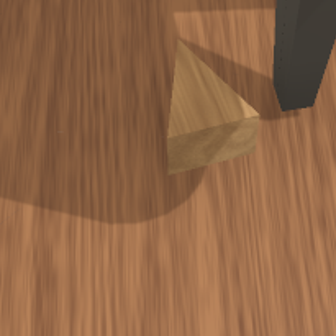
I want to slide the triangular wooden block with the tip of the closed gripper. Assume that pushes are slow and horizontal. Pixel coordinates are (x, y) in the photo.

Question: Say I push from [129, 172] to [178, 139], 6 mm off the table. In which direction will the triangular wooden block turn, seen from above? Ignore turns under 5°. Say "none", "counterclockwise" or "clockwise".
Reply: counterclockwise
